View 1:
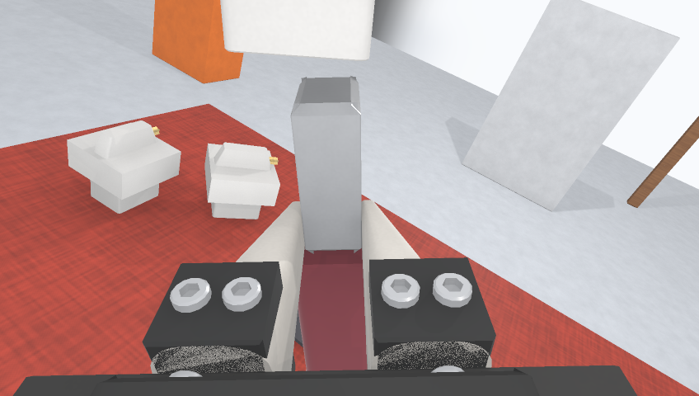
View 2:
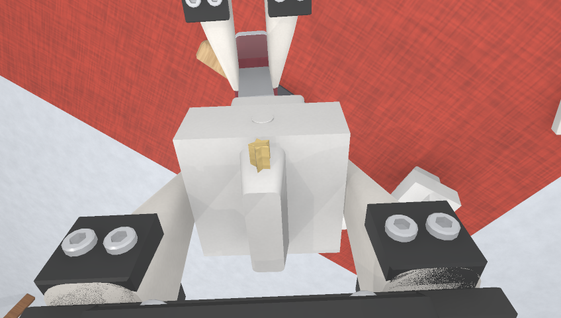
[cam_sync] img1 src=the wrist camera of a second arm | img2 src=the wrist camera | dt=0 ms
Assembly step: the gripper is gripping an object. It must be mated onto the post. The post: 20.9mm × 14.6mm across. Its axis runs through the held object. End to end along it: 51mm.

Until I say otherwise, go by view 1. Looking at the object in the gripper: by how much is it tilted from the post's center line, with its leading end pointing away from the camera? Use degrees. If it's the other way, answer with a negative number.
-0.4
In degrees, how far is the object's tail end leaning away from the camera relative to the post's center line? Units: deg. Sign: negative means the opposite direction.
0.4
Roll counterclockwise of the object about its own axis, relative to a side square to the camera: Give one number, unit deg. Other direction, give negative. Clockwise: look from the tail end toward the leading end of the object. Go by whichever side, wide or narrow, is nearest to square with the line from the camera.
-4.8
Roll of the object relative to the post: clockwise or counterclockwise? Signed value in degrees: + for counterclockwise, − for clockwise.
0.0
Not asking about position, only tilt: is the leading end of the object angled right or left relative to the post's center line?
Left
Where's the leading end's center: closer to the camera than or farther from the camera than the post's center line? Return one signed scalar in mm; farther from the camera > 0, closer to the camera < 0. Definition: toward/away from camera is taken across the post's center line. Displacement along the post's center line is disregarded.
1.0
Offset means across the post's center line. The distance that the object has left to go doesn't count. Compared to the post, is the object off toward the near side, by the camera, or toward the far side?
Toward the far side, 1.0 mm.
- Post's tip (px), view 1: (327, 89)
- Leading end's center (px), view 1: (304, 37)
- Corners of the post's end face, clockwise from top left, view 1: (301, 76), (355, 75), (357, 104), (292, 105)
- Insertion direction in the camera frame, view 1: [0.02, 0.83, 0.56]
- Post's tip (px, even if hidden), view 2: (258, 121)
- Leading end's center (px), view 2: (270, 135)
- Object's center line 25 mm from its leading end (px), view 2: (268, 174)
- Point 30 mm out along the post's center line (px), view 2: (261, 162)
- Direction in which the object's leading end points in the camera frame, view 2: [0.00, -0.57, 0.82]
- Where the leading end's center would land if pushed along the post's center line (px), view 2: (268, 122)
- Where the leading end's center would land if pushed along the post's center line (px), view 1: (308, 88)
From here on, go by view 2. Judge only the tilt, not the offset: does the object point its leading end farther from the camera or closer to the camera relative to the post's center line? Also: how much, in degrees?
0.8° closer
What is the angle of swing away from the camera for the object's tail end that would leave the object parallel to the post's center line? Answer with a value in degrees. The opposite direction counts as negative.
-0.8
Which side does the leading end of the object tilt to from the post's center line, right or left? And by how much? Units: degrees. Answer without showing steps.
5.4° right
